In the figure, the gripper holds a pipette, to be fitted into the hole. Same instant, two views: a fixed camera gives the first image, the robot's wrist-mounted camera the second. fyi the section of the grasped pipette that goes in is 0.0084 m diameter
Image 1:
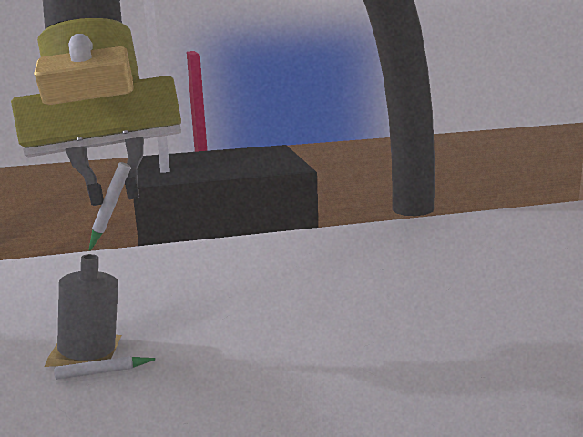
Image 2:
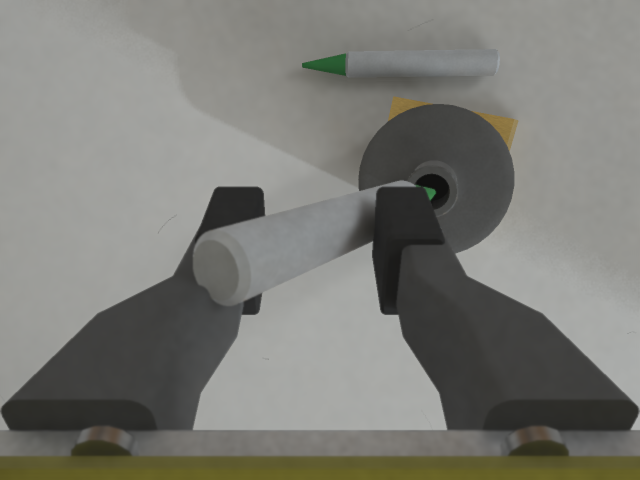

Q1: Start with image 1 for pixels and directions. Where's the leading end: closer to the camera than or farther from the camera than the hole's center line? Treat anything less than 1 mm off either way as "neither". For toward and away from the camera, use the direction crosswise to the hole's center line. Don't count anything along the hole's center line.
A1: neither

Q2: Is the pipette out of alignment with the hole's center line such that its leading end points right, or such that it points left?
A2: Left

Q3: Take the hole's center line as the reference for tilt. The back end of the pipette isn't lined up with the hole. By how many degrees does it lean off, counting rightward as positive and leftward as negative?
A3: +18°
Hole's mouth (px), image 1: [90, 257]
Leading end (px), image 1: [89, 250]
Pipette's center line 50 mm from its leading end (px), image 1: [113, 193]
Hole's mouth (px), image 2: [431, 192]
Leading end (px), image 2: [432, 192]
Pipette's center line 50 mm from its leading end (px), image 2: [323, 231]
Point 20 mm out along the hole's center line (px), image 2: [428, 204]
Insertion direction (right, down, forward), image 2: [0.25, -0.22, 0.94]
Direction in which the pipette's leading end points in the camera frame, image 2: [0.54, -0.21, 0.82]
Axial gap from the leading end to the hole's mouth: 5.9 mm
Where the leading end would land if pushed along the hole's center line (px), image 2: [432, 189]
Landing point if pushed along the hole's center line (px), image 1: [89, 257]

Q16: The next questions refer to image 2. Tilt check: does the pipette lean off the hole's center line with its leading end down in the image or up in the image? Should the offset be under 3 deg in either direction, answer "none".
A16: none

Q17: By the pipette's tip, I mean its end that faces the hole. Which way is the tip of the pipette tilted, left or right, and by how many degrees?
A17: Right, 18 degrees

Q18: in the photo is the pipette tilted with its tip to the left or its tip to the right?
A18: right
